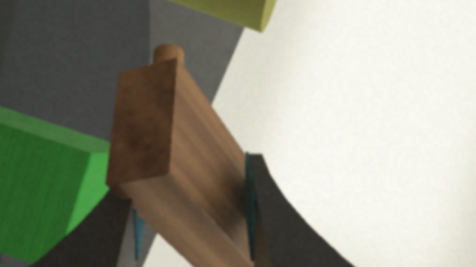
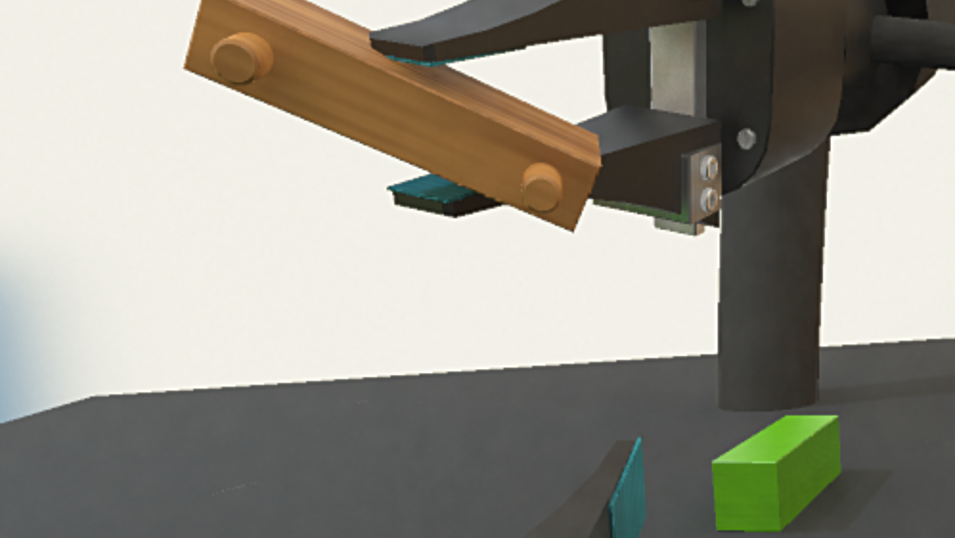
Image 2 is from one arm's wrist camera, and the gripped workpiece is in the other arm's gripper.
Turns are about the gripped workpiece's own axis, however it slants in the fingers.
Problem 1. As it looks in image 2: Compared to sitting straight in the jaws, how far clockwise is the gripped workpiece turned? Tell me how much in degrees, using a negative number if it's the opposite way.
24

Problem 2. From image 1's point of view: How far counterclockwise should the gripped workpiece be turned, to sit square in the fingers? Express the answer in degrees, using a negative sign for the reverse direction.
-24

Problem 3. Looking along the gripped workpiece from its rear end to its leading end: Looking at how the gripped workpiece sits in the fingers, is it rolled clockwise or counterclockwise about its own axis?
counterclockwise

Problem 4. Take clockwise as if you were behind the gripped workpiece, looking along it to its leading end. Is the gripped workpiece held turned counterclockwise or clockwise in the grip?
counterclockwise
